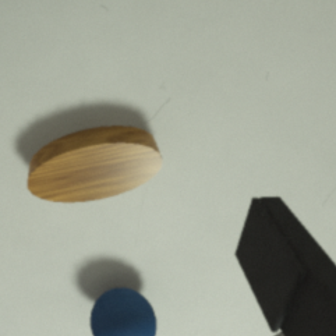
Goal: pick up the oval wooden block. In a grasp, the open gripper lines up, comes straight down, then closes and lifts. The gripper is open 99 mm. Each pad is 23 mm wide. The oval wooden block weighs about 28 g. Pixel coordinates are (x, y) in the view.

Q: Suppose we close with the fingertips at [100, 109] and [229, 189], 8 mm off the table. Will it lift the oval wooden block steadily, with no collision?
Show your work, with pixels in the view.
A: Way in: clear.
The fingers overlap it by 12 mm from their tips.
They only catch its edge, so the first finger pushes it aside.
Answer: No.
